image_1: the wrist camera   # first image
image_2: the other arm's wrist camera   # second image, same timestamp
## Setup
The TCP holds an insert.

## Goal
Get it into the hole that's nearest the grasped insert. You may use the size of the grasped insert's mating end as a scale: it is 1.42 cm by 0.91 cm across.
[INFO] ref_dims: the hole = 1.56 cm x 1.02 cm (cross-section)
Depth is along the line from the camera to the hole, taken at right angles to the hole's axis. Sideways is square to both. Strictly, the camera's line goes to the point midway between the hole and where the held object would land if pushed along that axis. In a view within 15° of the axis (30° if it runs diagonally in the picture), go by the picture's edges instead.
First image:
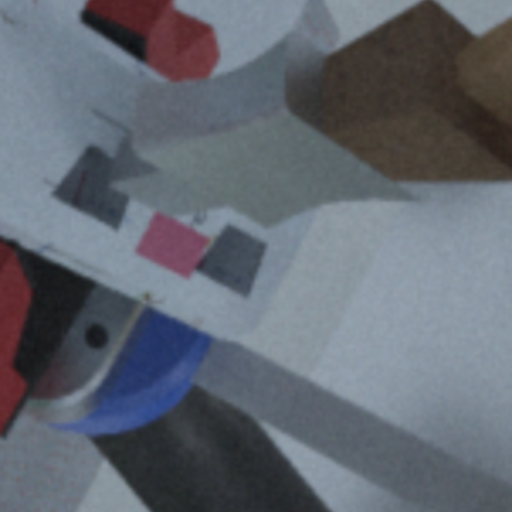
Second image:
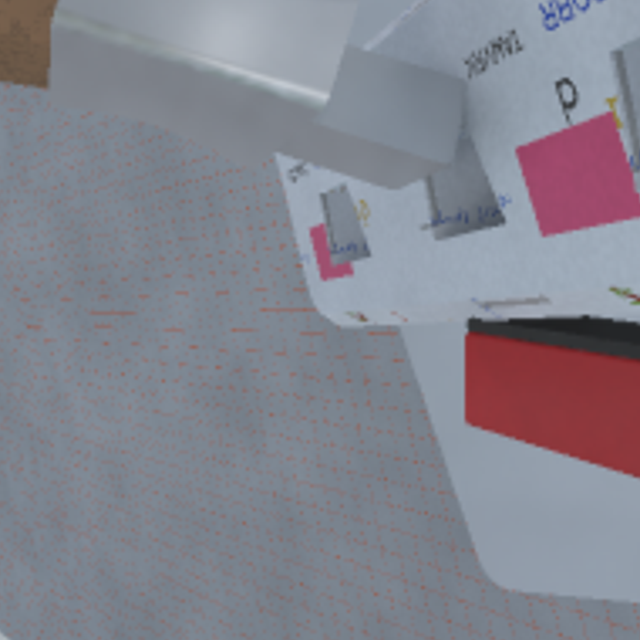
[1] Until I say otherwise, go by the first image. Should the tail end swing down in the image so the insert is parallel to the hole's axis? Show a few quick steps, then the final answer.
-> Tip at (140, 175)
50 mm back along its center line: (456, 96)
If it were straight, that would be at (413, 312)
The difference has a component of 217.1 px up in the image
At about 8.77 px/mm, that's 217.1 / 8.77 = 24.8 mm
Its tail end leans asin(24.8 / 50) = 30° that way, so its tip points down in the image
Answer: yes

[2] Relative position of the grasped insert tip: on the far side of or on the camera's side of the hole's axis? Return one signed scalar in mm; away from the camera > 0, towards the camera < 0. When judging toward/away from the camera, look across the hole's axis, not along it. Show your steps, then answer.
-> The first image: tip at (140, 175), hole at (100, 185)
The second image: tip at (435, 137), hole at (453, 183)
Let g be the gap along the axis, d the offset away from the first image's camera, and s the offset downward in the first image
s ≈ -4.3 mm
In the first image it looks 4.7 mm out along the axis: 0.64 g + 0.77 d + 0.02 s = 4.7
In the second image it looks 0.6 mm out along the axis: 0.91 g - 0.42 d - 0.05 s = 0.6
Solving: g = 2.4 mm, d = 4.2 mm
Answer: 4.2

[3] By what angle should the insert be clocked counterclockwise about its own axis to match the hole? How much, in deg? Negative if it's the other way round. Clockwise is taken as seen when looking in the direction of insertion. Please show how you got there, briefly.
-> Across its tip, its midline runs from (137, 200) to (143, 150)
Matched to the hole, that would run from (137, 200) to (143, 150)
So it's rolled about 0°
Answer: 0

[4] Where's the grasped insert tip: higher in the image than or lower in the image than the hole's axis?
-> higher

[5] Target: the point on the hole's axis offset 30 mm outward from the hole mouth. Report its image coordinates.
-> (233, 258)

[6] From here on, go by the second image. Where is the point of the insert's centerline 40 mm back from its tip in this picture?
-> (48, 17)

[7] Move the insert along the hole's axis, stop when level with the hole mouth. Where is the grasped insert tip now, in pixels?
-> (459, 133)

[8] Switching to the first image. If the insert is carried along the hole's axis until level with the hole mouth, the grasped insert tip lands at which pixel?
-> (131, 170)

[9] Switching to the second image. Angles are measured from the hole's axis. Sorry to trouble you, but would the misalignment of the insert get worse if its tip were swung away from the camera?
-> No

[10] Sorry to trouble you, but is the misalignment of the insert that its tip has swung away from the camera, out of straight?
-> No

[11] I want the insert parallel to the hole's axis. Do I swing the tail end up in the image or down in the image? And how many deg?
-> down, 29°

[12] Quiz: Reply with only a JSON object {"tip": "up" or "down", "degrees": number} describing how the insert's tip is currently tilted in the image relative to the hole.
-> {"tip": "down", "degrees": 29}
